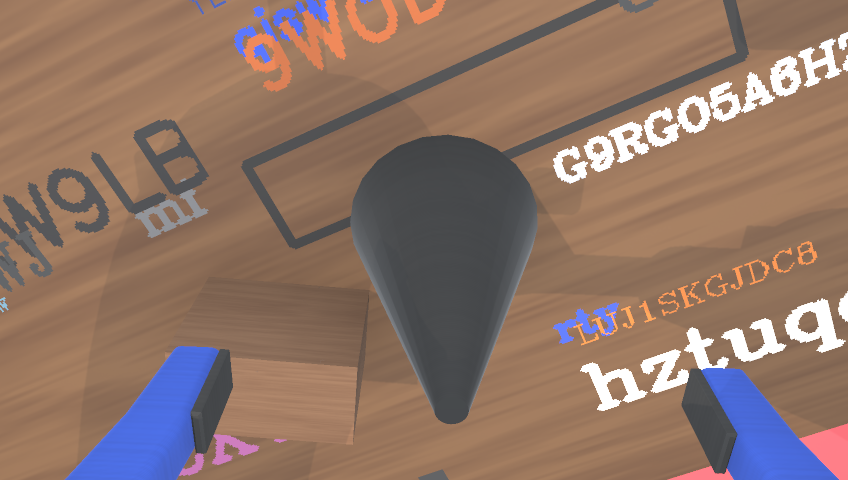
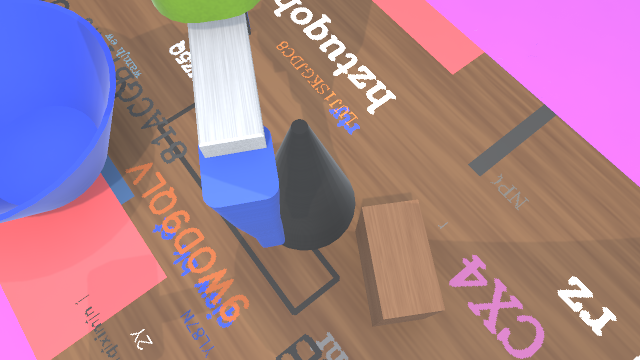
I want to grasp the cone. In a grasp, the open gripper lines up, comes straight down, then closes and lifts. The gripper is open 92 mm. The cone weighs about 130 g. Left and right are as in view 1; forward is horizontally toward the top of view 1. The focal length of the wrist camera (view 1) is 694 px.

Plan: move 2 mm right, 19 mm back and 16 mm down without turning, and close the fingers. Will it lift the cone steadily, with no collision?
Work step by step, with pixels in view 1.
Open fingertips: [268, 393] and [658, 408]
Their height above the table: 99 mm
Way in: clear.
The fingers overlap it by 3 mm from their tips.
Width at the pads: 9 mm
Once gripped, the pads press on it about 15° from head-on.
Weight: about 130 g
Center of mass: [445, 262], 0 mm horizontally from the middle of where it's gripped
The pads can hold that.
Answer: Yes.
